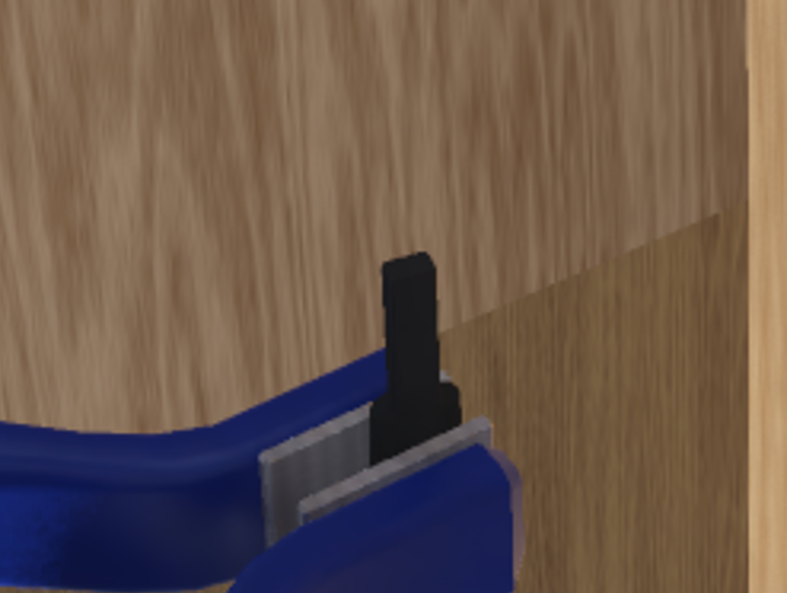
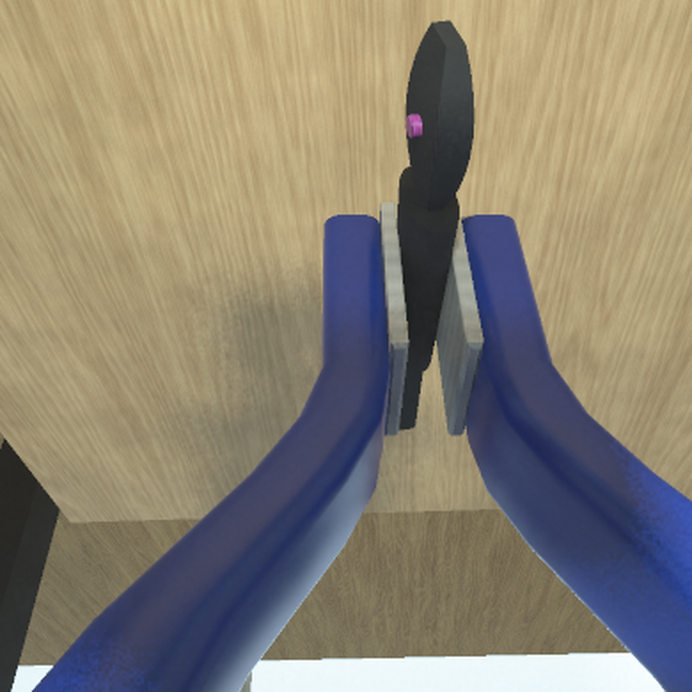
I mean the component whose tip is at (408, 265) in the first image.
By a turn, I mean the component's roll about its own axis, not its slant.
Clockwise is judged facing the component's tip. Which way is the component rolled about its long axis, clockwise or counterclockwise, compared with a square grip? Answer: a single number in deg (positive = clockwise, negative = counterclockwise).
11.7
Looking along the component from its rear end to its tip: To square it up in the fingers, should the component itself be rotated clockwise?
yes
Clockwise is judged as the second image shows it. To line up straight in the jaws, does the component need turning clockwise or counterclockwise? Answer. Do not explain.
clockwise
